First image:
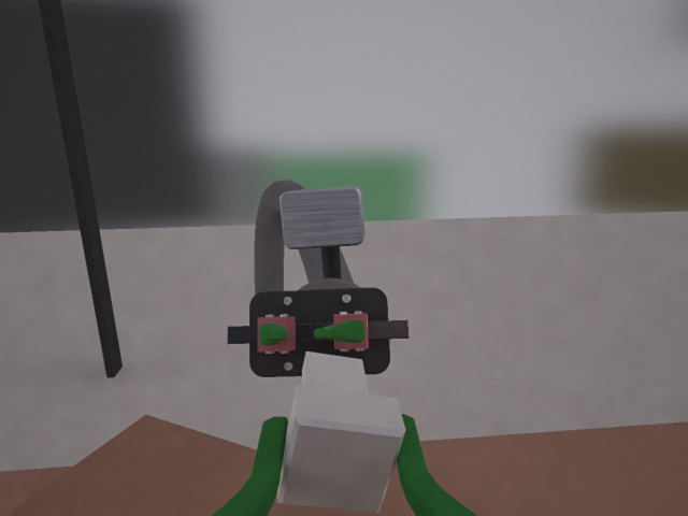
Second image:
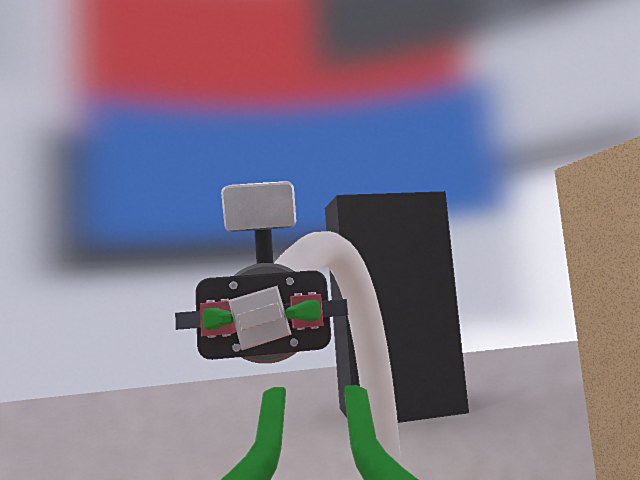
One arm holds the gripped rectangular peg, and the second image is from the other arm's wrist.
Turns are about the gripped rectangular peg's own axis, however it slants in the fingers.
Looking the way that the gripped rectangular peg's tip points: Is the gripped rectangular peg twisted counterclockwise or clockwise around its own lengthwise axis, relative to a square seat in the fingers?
Clockwise
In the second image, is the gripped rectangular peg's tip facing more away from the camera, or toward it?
Toward
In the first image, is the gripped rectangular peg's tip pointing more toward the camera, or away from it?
Away
